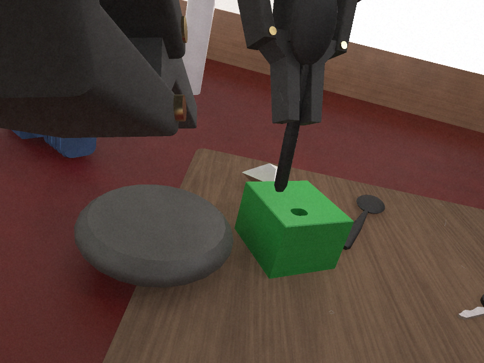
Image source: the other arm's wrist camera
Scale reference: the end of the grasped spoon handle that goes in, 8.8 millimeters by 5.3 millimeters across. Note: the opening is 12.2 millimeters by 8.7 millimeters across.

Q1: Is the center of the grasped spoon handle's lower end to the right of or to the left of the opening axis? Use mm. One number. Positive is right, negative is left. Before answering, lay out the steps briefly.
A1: Leading end at (279, 190), opening at (299, 212)
Gap along the axis ≈ 11.2 mm
Pushed straight in, it lands at (275, 205)
Its miss has a component of 24.9 px left
Scale that way ≈ 1.54 px/mm
Offset = 24.9 / 1.54 = 16.2 mm
So: -16.2

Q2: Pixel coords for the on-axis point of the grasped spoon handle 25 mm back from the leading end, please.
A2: (286, 155)

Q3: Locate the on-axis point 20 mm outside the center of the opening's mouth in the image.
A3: (308, 185)

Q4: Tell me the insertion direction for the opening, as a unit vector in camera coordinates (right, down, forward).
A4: [-0.21, 0.88, 0.43]

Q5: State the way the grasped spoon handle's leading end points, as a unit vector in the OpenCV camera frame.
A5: [-0.14, 0.89, 0.43]

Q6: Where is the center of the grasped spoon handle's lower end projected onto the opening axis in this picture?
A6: (304, 197)

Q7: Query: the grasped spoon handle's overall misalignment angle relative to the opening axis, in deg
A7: 4
